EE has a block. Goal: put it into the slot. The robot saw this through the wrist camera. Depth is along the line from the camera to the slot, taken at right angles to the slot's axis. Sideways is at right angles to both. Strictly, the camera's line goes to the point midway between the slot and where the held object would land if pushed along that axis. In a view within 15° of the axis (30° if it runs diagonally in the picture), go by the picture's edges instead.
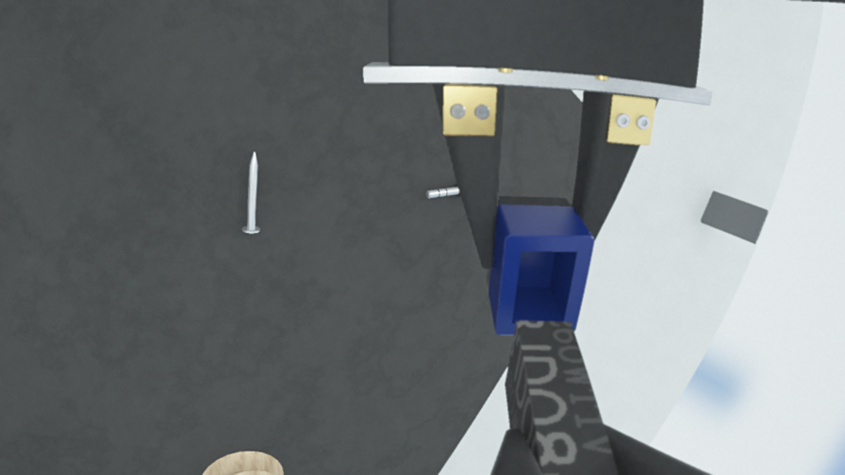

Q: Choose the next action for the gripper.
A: Shift the block 9 mm right and 9 mm closer to the camera. Then push it straight in.
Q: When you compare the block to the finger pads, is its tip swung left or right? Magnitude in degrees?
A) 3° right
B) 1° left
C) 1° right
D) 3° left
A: A
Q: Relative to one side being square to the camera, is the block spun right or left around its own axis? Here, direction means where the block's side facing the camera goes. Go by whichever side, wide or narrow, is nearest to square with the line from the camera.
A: right
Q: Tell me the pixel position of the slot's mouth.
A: [543, 289]
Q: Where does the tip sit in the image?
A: [536, 352]
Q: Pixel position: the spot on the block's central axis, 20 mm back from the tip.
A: [545, 396]
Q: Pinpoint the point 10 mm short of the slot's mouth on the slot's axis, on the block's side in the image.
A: [549, 304]
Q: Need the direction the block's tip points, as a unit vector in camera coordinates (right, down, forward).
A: [0.05, -0.46, 0.89]
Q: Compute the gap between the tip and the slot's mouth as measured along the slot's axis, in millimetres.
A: 21
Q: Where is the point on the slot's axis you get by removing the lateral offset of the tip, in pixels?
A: [556, 324]
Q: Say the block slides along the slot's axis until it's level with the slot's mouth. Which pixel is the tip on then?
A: [526, 315]
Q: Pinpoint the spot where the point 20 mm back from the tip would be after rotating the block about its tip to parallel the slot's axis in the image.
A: [547, 395]
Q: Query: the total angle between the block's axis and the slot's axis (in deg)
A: 2
